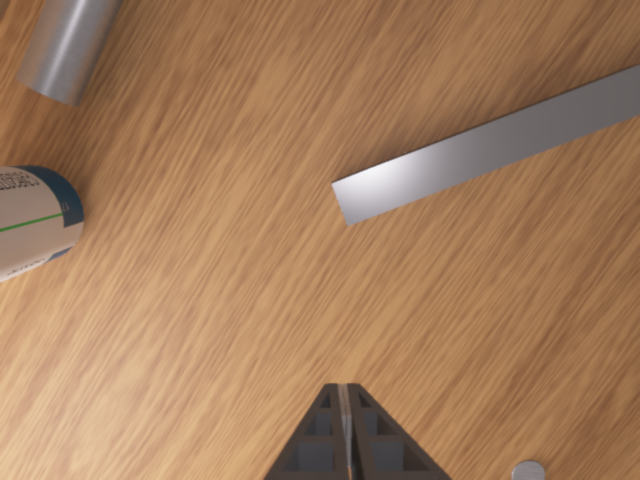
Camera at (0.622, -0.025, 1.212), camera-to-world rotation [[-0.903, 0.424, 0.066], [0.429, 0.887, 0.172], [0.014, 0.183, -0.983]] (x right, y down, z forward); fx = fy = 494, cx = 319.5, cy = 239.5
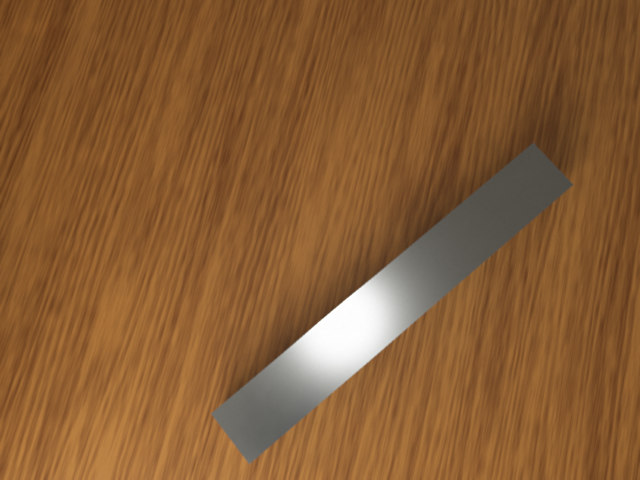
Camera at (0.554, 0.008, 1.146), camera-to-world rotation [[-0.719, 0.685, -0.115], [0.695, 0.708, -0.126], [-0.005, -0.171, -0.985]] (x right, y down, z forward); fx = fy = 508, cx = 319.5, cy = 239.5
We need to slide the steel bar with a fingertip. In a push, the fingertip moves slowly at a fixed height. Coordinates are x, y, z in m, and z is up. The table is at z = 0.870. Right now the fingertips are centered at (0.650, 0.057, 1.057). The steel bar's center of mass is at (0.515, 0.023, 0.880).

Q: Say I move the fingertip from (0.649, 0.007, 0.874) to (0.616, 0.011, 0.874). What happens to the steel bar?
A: It slides along with almost no turn.
